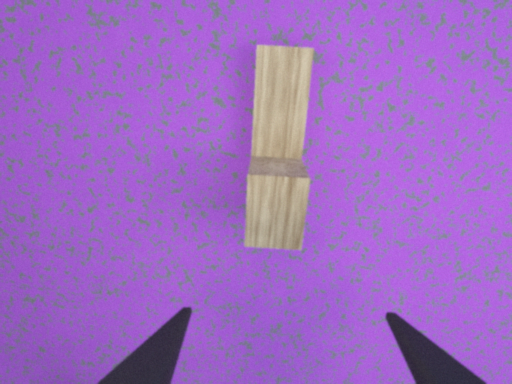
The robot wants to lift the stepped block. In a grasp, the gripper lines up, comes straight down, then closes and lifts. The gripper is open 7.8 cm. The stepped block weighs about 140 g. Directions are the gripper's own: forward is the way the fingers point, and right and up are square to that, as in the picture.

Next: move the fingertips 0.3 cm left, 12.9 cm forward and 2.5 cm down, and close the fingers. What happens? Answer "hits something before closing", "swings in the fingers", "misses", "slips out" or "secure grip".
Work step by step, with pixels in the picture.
Open fingertips: (226, 222) and (319, 224)
Their height above the table: 4.0 cm
Way in: clear.
The fingers overlap it by 3.0 cm from their tips.
Width at the pads: 4.2 cm
Once gripped, the pads press on it head-on.
Weight: about 140 g
Center of mass: (276, 172), 4.1 cm horizontally from the middle of where it's gripped
The pads can hold that.
Answer: secure grip

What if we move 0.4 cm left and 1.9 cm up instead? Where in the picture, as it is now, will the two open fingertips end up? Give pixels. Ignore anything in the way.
(178, 270) and (383, 275)
